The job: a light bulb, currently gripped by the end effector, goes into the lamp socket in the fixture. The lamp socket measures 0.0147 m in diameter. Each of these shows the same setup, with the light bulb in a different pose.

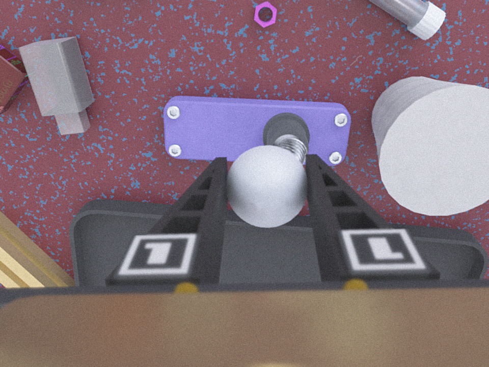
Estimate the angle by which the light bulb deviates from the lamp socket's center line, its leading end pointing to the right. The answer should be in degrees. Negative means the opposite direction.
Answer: 21
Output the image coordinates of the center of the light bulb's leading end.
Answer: (292, 151)
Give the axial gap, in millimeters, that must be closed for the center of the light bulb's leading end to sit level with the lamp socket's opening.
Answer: 12.2 mm

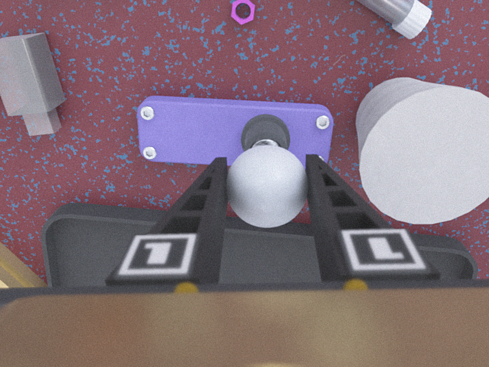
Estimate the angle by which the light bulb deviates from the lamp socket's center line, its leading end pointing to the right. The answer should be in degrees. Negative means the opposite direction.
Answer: 0
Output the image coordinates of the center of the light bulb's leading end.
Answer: (265, 153)
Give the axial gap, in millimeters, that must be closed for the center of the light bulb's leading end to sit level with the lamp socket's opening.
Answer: 0.4 mm

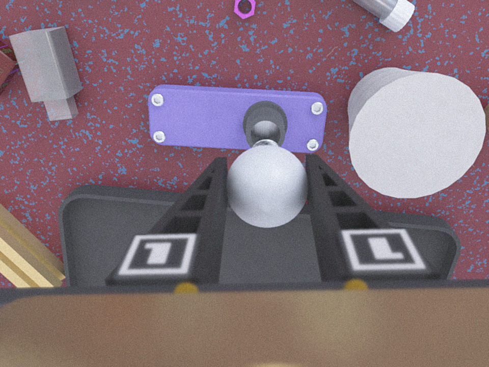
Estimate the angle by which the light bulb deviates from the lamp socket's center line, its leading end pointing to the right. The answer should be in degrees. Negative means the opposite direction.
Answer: 0
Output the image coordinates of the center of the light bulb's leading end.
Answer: (265, 153)
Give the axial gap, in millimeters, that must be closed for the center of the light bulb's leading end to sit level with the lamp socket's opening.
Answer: 22.8 mm

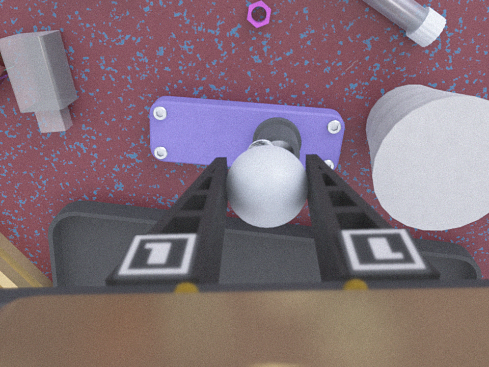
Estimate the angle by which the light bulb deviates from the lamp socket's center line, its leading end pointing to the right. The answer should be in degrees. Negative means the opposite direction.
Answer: -3
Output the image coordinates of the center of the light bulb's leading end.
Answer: (262, 153)
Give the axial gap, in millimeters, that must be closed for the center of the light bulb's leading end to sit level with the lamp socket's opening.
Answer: 1.2 mm

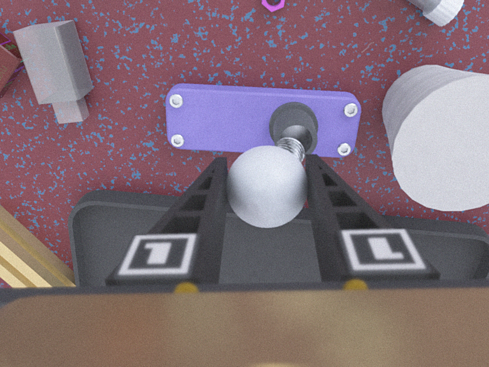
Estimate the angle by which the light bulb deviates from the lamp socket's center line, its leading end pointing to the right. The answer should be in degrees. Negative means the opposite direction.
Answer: 19
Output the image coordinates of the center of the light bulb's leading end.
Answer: (289, 151)
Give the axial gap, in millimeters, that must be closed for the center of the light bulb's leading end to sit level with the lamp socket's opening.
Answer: 6.0 mm

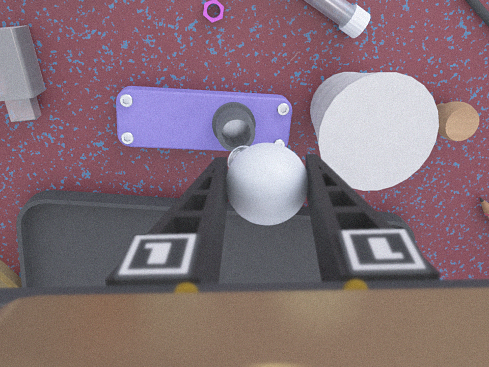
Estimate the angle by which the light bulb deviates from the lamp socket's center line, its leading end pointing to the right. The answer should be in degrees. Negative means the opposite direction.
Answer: -12
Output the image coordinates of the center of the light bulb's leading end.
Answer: (242, 160)
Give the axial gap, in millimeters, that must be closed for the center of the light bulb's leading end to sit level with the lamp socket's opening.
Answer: 30.3 mm
